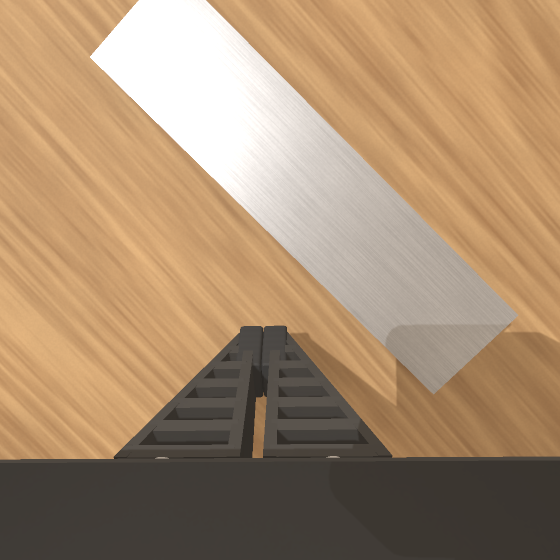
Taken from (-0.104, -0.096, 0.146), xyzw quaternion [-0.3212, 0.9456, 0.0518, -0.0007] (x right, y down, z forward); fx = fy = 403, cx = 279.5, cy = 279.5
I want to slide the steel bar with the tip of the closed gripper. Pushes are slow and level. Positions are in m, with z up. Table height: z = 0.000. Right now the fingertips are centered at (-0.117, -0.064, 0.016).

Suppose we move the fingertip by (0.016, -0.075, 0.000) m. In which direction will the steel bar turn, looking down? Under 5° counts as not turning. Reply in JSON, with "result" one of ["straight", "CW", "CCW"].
{"result": "CCW"}

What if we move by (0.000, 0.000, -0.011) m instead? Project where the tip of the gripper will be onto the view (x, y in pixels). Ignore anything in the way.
(267, 334)
